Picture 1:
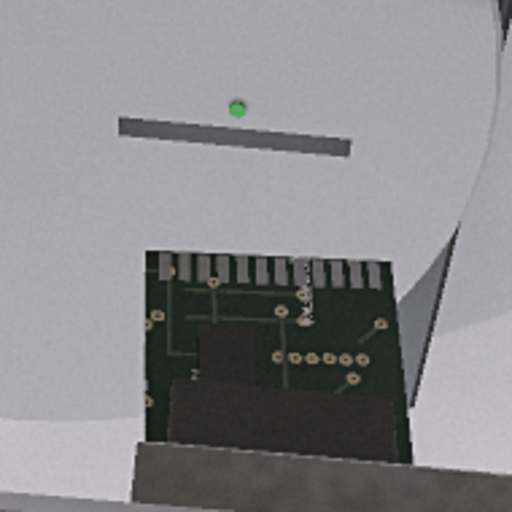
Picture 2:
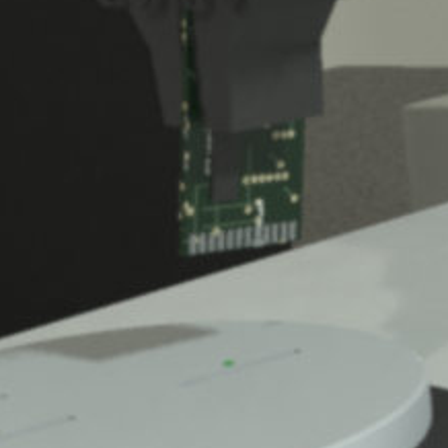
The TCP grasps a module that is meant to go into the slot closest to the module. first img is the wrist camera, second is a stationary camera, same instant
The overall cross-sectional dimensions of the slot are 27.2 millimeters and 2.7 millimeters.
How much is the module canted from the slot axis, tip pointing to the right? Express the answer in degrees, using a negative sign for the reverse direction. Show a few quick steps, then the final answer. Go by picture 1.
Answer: Tip at [269, 259]
10 mm back along its center line: [273, 336]
If it were straight, that would be at [266, 327]
The difference has a component of 7.9 px to the right
At about 9.87 px/mm, that's 7.9 / 9.87 = 0.8 mm
Its back end leans asin(0.8 / 10) = 5° that way, so its tip points to the left
Final answer: -5
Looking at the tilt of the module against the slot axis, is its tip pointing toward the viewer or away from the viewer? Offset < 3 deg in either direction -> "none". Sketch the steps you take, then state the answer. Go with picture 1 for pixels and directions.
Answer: If it were straight, the module would be seen about 44° from end-on
It's seen about 52° from end-on
Its back end leans 52 - 44 = 8° away from the viewer, so its tip points toward the viewer
Final answer: toward
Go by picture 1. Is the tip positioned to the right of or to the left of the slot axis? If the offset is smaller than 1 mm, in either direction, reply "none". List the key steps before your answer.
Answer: Tip at [269, 259], slot at [235, 137]
Gap along the axis ≈ 22.0 mm
Pushed straight in, it lands at [275, 127]
Its miss has a component of 39.4 px to the right
Scale that way ≈ 8.62 px/mm
Offset = 39.4 / 8.62 = 4.6 mm
Final answer: right
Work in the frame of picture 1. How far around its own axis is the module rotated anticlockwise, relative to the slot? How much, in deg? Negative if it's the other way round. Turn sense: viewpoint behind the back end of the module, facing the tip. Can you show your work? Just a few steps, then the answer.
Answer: Across its tip, its midline runs from [145, 253] to [389, 264]
Matched to the slot, that would run from [145, 256] to [390, 262]
So it's rolled about 2° clockwise
Final answer: -2
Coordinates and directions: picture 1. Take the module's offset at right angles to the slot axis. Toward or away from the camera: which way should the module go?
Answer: Away from the camera
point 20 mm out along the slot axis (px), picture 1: [226, 256]
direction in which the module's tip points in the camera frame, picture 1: [-0.07, -0.84, 0.53]
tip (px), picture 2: [241, 247]
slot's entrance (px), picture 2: [241, 367]
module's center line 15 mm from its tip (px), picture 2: [243, 169]
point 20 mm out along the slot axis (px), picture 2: [228, 264]
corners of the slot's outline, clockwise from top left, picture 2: [176, 384], [295, 349], [303, 351], [184, 386]
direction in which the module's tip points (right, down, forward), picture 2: [-0.06, 0.97, 0.24]
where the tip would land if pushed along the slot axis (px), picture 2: [254, 360]
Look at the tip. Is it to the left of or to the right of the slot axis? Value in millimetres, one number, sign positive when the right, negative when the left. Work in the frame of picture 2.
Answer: +2.7
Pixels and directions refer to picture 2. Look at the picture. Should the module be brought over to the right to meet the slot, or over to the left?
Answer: left
